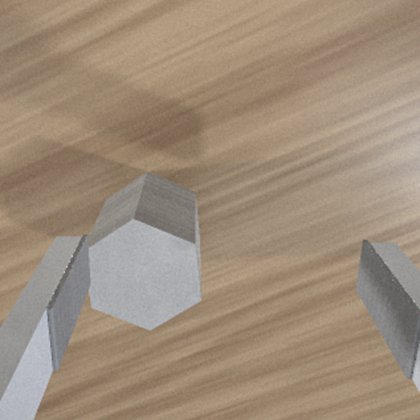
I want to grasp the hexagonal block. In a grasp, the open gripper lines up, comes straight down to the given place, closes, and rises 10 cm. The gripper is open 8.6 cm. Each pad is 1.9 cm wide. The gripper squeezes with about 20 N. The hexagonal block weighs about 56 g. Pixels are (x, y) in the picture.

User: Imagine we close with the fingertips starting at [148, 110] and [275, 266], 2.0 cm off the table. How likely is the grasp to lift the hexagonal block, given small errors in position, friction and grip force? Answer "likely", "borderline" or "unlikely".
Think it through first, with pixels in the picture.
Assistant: Way in: clear.
Between the pads: nothing. They close 0.3 cm to the side of it.
Answer: unlikely
